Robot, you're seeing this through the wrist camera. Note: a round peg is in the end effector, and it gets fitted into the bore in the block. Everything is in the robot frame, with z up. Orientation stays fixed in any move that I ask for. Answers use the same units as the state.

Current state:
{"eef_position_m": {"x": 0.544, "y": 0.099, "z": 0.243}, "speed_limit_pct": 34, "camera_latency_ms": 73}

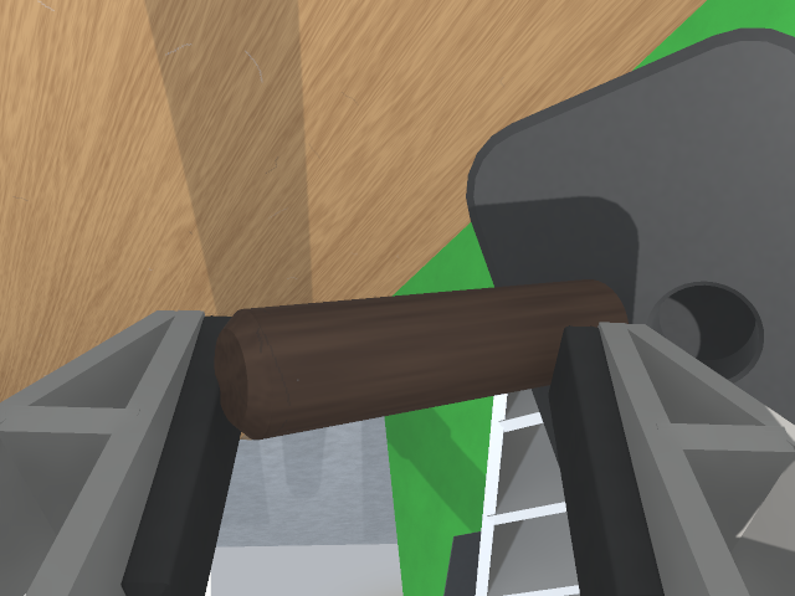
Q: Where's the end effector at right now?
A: {"x": 0.544, "y": 0.099, "z": 0.243}
